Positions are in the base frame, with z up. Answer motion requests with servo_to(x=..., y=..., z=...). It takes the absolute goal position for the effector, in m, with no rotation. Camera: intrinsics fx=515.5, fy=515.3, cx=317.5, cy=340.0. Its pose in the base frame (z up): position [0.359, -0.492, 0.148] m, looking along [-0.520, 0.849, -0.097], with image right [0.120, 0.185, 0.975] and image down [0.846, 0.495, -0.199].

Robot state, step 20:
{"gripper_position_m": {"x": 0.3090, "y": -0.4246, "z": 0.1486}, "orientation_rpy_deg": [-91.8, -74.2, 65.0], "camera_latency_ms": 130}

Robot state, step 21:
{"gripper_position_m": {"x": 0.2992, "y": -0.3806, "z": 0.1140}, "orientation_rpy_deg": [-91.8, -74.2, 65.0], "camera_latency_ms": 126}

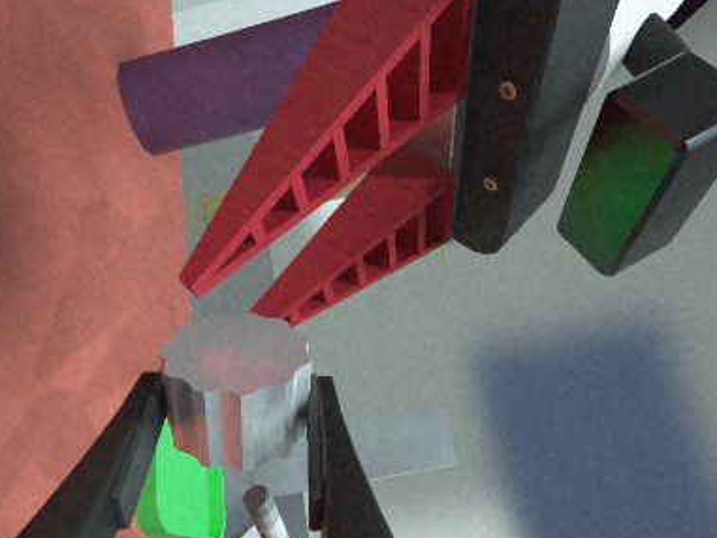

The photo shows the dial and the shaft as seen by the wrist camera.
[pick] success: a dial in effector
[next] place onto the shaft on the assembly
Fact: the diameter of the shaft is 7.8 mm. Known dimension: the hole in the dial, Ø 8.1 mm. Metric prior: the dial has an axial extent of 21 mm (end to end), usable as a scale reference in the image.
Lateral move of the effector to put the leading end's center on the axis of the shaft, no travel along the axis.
servo_to(x=0.2987, y=-0.3804, z=0.1093)
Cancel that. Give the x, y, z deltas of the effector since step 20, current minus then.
{"x": -0.0098, "y": 0.0440, "z": -0.0346}
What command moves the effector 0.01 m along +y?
servo_to(x=0.2992, y=-0.3706, z=0.1140)
